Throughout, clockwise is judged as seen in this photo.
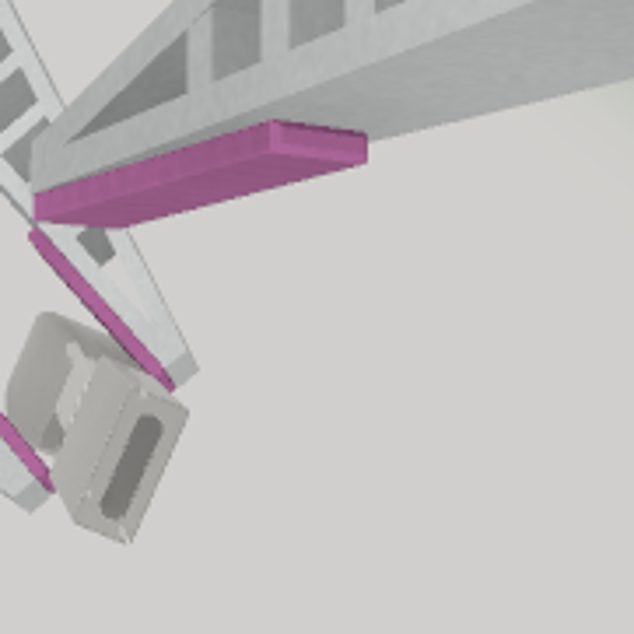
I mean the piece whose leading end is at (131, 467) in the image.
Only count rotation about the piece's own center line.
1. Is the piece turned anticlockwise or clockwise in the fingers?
anticlockwise

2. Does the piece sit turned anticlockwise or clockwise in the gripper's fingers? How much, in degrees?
anticlockwise, 27°
